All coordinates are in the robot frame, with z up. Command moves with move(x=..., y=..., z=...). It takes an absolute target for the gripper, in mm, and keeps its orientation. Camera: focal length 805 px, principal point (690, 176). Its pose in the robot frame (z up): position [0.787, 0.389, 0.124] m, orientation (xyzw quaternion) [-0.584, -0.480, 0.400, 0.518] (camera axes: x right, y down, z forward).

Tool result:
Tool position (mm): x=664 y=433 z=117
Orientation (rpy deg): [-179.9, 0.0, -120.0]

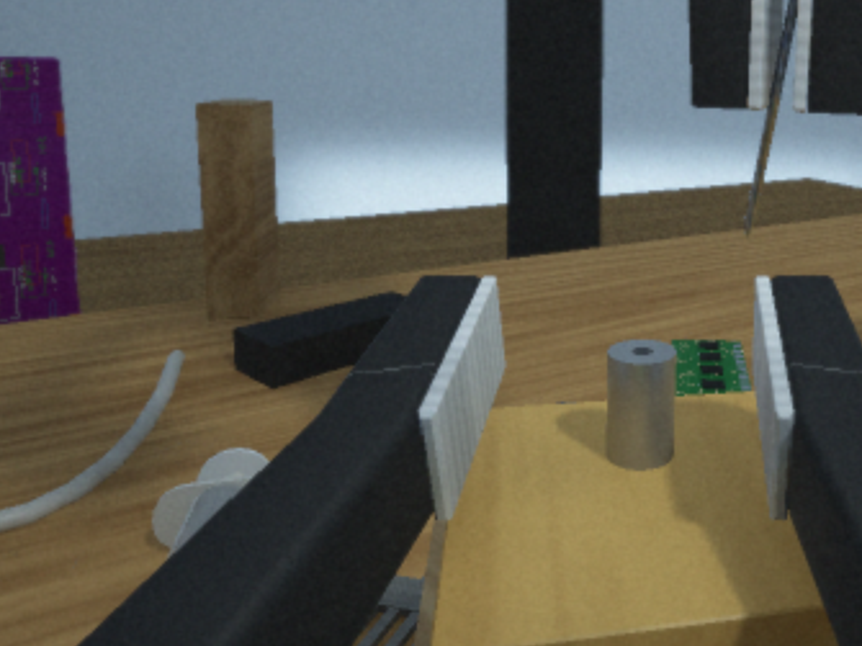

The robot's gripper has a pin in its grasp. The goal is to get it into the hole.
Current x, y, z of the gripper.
x=664 y=433 z=117
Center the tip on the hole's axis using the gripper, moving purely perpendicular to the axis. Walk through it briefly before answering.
Now at x=664 y=433 z=117
Move by x=18 y=-20 z=0
x: 664 + 18 = 682
y: 433 - 20 = 413
z: 117 + 0 = 117
Answer: move(x=682, y=413, z=117)
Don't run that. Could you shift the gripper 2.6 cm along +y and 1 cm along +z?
move(x=664, y=459, z=127)
